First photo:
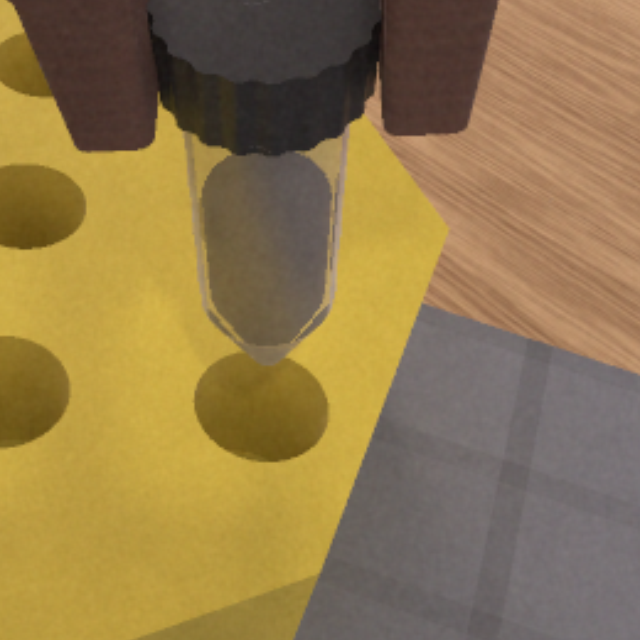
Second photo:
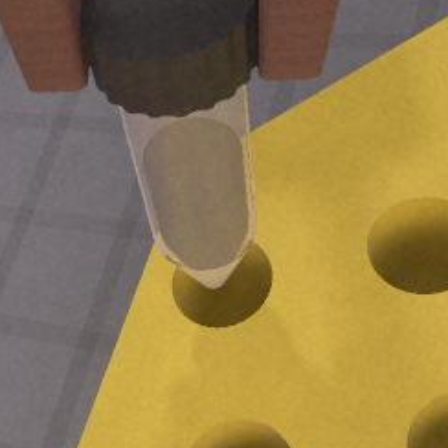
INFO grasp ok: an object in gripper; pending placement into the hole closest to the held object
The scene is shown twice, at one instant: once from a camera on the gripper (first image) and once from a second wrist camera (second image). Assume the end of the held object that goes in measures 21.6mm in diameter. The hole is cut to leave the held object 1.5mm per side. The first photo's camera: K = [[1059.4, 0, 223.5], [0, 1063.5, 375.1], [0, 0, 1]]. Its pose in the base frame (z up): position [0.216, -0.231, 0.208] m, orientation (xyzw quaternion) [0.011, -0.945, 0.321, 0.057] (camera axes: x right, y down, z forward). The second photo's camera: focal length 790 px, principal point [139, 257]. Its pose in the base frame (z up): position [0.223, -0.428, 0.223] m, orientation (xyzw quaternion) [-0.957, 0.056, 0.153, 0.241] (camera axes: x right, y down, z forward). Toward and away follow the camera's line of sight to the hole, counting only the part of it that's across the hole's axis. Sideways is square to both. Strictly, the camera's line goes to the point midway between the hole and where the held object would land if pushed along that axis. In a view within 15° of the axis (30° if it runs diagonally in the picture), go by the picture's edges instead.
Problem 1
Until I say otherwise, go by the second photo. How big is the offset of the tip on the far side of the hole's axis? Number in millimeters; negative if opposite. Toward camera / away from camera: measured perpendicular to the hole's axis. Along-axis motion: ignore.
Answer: -4
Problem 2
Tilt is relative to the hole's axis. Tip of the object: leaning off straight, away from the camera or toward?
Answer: Toward
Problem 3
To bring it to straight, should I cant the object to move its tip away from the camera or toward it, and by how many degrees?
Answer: Tip away from the camera, 3.3°
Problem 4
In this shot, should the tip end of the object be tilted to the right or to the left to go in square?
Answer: It should be tilted to the right.
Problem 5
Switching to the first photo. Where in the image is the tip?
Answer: [267, 352]
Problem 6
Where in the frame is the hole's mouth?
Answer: [261, 404]
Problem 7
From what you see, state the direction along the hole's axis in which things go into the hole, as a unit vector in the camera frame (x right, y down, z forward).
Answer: [-0.11, 0.61, 0.79]
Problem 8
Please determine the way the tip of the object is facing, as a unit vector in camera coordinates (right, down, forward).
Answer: [0.04, 0.51, 0.86]
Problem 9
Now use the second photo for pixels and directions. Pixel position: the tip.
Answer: [213, 278]
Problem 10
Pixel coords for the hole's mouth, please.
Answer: [221, 280]
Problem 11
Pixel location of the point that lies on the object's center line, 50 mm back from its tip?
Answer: [186, 122]
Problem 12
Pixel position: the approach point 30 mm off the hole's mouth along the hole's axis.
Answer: [187, 219]
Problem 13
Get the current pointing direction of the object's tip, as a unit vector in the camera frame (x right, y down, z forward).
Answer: [0.17, 0.57, 0.80]
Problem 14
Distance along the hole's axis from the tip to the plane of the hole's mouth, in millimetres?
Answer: 10 mm
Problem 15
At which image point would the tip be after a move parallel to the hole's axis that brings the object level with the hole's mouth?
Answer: [223, 295]
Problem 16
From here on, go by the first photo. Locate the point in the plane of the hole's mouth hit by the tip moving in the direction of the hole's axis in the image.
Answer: [260, 385]
